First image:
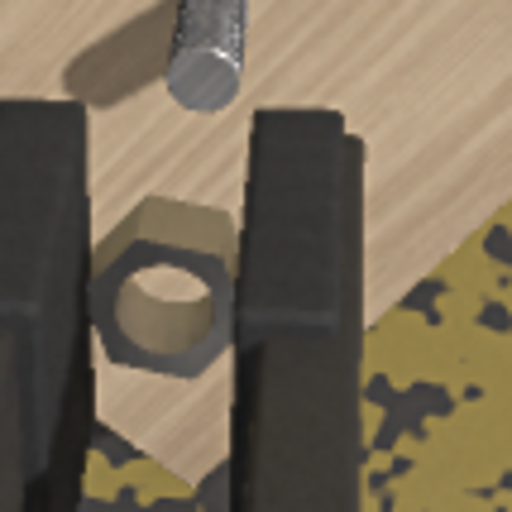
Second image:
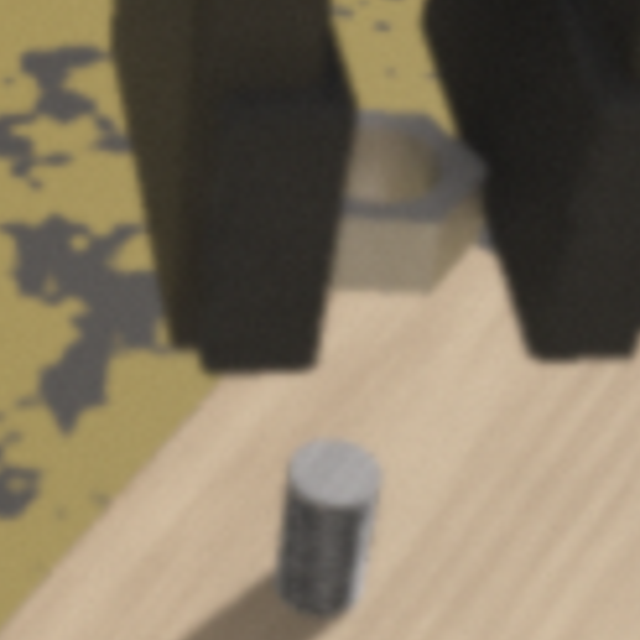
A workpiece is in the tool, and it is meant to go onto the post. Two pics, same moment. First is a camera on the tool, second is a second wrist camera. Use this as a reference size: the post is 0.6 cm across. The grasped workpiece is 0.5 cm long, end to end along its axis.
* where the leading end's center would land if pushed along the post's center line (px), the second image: [336, 481]
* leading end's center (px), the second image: [372, 237]
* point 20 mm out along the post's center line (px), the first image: [176, 251]
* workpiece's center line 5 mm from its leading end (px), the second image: [379, 165]
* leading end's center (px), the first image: [175, 260]
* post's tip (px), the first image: [202, 81]

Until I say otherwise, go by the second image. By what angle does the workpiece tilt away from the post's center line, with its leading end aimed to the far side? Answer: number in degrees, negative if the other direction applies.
-2

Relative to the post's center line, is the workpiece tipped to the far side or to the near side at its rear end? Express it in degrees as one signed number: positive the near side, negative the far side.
-2
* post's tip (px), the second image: [335, 471]
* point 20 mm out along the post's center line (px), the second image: [371, 225]
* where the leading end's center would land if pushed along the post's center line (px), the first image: [201, 91]
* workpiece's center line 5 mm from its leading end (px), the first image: [165, 309]

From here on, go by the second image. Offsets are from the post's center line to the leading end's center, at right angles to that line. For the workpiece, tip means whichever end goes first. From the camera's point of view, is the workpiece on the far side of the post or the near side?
The near side
